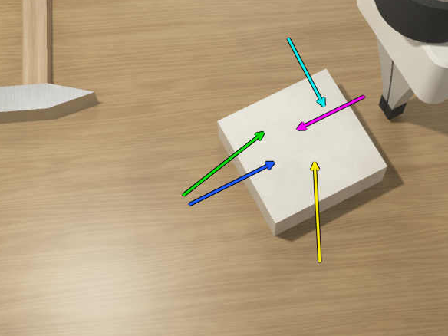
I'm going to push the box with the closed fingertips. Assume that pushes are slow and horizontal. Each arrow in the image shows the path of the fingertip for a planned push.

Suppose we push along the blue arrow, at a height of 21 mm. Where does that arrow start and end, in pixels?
From [190, 204] to [273, 162]

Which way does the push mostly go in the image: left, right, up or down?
right

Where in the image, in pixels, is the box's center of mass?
[300, 151]

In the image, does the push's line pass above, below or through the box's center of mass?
Through it

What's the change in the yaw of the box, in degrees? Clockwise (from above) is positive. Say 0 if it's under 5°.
0
